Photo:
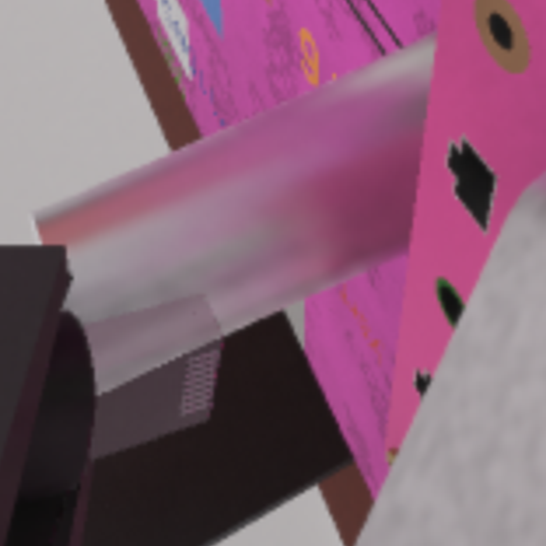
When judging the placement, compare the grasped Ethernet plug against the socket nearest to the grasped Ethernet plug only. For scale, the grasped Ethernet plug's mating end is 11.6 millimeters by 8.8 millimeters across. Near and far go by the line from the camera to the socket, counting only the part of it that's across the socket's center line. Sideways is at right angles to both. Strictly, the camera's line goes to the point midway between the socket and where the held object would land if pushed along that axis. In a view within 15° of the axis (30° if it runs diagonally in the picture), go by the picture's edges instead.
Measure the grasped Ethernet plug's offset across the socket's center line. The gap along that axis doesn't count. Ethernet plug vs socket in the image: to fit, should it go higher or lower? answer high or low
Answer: high
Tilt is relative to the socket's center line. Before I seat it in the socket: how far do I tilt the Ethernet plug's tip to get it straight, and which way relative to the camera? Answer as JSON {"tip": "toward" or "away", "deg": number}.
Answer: {"tip": "toward", "deg": 11}
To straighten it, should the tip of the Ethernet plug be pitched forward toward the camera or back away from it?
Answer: The tip should be pitched forward toward the camera.
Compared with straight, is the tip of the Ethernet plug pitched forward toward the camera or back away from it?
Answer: The tip is pitched back away from the camera.
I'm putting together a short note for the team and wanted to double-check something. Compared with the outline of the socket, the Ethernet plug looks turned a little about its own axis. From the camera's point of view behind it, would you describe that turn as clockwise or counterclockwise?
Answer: Counterclockwise
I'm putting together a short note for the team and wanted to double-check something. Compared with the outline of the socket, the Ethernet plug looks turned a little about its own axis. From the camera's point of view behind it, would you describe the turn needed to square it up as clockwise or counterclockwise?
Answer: Clockwise
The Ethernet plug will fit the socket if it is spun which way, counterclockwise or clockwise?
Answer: clockwise
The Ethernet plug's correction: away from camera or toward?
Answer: Toward the camera.
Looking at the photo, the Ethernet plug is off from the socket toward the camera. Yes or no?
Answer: No
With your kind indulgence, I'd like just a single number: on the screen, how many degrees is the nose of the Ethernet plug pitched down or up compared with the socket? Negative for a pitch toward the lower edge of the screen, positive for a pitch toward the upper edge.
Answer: -13°
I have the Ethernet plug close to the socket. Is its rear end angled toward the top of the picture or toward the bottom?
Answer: Top
